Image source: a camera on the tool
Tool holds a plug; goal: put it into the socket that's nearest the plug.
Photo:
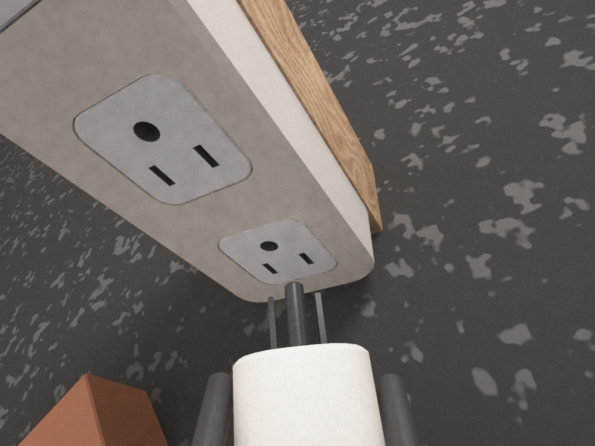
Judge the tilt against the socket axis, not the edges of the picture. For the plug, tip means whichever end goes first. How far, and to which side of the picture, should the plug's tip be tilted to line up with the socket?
6° to the right

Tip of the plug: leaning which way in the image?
Left

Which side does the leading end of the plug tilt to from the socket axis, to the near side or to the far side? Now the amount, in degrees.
9° to the near side

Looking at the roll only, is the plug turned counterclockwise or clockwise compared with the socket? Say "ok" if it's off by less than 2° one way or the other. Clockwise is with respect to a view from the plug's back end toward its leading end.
Clockwise

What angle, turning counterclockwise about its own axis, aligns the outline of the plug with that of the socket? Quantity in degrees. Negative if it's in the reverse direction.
+27

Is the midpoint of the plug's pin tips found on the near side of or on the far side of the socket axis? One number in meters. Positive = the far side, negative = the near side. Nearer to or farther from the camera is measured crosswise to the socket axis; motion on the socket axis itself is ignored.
-0.0048

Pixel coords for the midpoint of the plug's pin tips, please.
(293, 291)

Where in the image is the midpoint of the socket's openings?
(279, 255)

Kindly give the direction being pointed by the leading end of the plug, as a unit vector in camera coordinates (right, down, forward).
[-0.10, -0.87, 0.48]

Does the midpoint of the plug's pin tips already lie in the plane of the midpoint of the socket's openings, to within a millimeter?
No

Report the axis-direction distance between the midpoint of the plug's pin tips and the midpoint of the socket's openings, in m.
0.0140

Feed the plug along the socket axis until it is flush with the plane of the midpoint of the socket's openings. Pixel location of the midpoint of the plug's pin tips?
(294, 247)

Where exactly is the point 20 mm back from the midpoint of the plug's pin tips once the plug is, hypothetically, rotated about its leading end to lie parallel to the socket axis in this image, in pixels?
(293, 369)

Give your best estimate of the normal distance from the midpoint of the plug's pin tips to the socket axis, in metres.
0.0064
